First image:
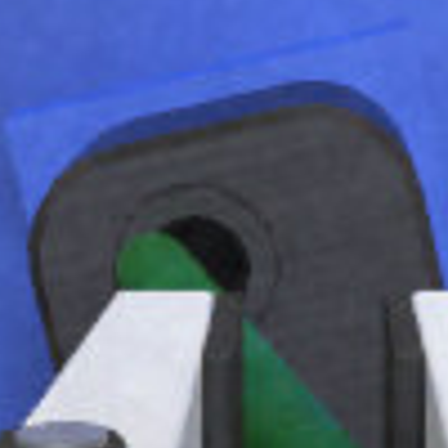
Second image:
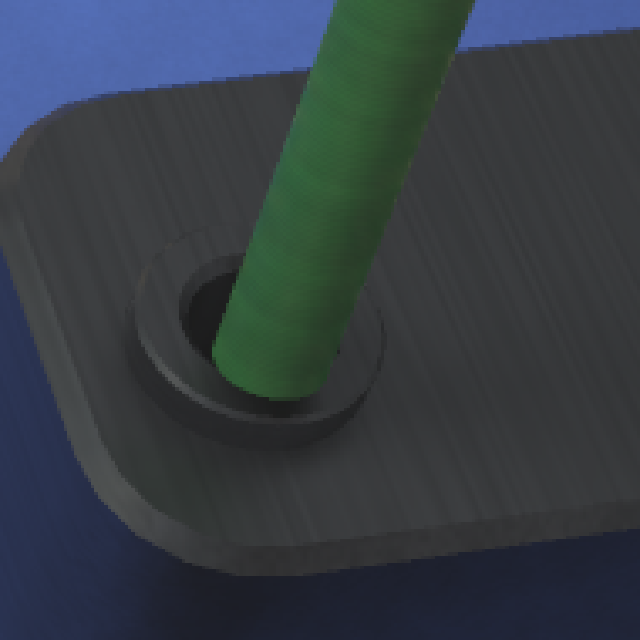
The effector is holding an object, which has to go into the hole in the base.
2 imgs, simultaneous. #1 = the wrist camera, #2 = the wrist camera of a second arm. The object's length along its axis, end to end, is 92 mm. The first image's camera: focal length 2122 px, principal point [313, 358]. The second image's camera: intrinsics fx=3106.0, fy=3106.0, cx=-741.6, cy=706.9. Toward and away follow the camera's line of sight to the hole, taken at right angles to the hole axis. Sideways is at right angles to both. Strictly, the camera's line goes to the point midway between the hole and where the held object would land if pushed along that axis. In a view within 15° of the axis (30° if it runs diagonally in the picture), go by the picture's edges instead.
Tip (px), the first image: [153, 270]
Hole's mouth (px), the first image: [195, 270]
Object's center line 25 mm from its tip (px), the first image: [189, 318]
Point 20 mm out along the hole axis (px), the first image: [184, 305]
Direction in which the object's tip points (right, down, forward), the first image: [-0.21, -0.22, 0.95]
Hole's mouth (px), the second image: [261, 319]
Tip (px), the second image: [270, 361]
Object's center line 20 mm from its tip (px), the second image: [353, 137]
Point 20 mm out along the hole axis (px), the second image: [348, 140]
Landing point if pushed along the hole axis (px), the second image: [265, 369]
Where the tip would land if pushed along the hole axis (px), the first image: [154, 269]

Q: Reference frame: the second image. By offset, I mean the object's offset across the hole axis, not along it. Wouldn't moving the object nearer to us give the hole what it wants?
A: No

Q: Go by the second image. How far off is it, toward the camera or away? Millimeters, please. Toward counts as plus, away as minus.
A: +4 mm

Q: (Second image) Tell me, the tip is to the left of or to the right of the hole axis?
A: Right

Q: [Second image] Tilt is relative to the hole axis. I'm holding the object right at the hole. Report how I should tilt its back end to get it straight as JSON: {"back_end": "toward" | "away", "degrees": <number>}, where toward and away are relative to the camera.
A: {"back_end": "toward", "degrees": 11}

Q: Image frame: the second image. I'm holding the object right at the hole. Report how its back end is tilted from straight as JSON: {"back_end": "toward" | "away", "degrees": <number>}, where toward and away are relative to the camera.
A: {"back_end": "away", "degrees": 11}

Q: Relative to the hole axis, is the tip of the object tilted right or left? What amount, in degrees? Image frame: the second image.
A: 5° right

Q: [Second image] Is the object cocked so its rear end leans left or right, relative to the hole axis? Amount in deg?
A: 5° left

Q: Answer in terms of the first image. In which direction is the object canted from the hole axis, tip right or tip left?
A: Left

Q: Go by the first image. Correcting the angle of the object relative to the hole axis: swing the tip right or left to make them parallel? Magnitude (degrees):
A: 12° right
